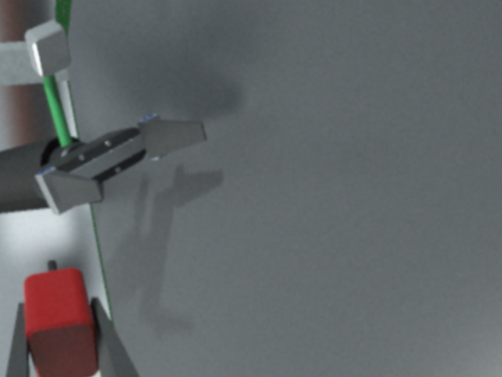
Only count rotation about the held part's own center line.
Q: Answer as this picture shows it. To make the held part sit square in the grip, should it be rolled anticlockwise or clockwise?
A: clockwise
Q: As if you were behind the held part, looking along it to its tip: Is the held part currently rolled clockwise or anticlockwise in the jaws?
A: anticlockwise
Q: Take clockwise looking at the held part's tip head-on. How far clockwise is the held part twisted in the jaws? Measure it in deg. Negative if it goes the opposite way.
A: +7
